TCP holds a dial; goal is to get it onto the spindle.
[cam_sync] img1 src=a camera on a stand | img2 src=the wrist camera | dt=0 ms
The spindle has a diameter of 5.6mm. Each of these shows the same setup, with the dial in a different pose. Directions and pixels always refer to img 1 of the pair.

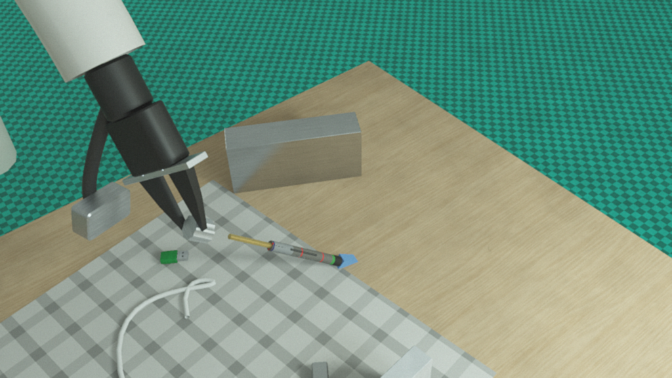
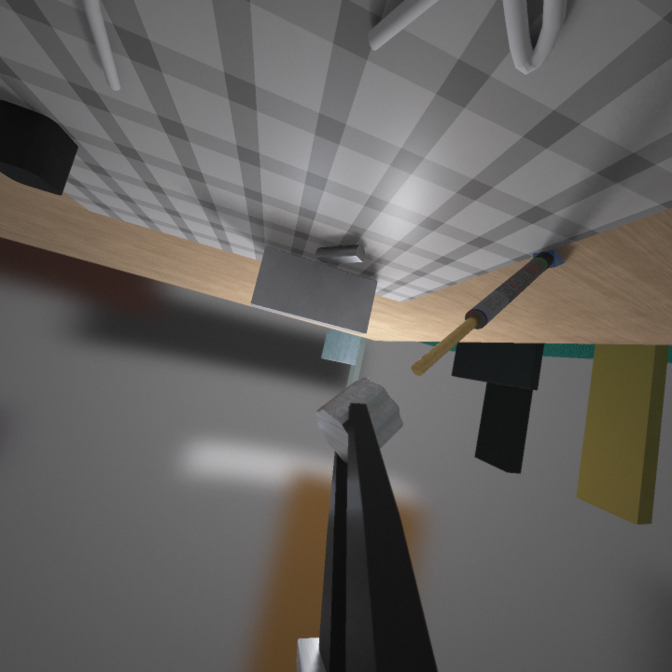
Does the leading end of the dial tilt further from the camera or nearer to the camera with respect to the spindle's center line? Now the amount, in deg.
0°

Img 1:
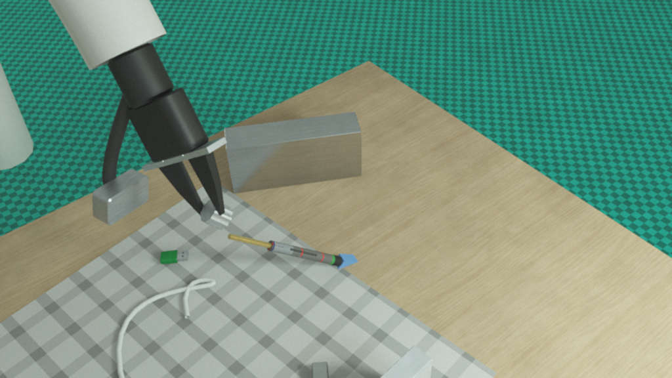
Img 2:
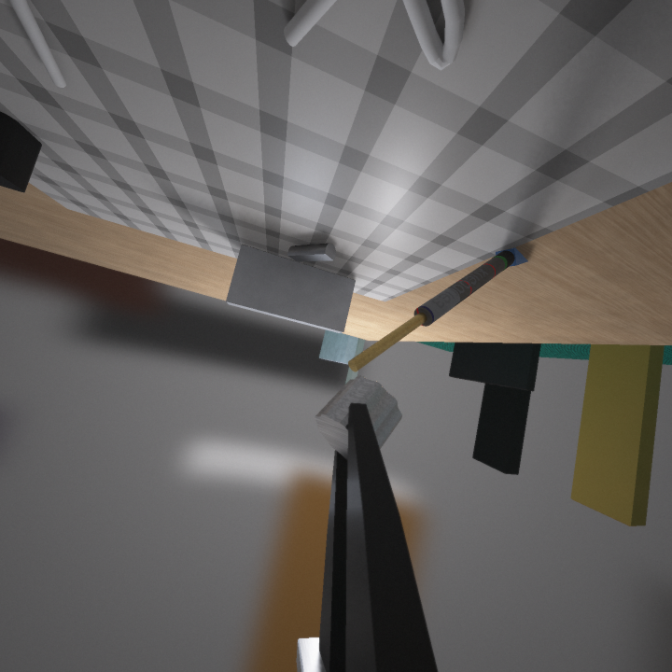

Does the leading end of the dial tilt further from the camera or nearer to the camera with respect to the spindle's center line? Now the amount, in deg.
Nearer, 2°

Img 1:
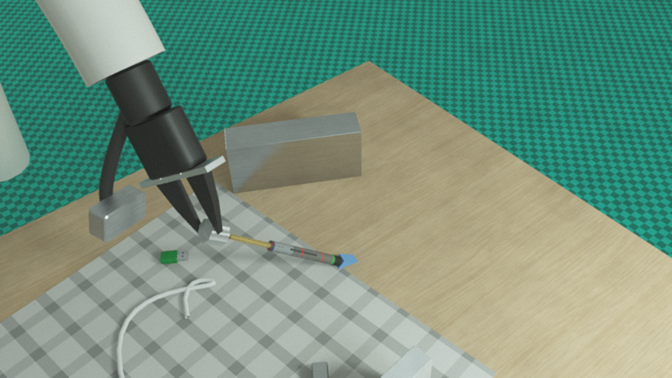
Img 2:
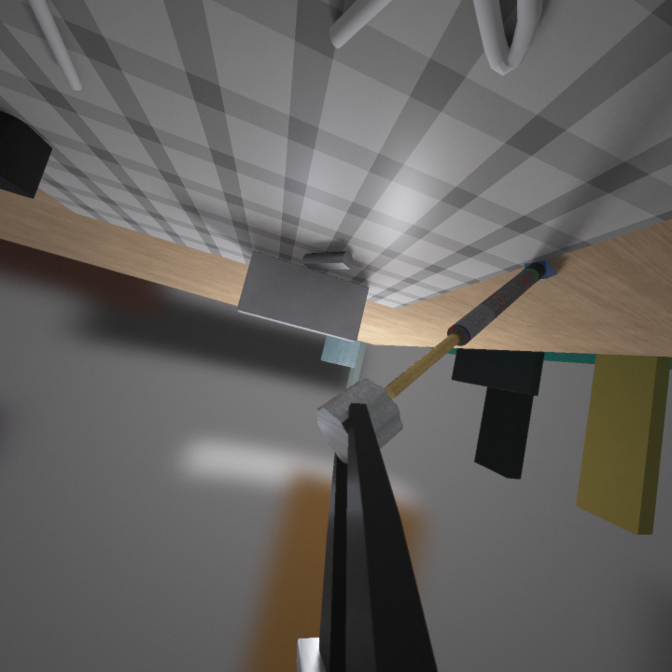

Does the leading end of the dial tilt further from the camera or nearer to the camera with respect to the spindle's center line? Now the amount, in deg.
0°
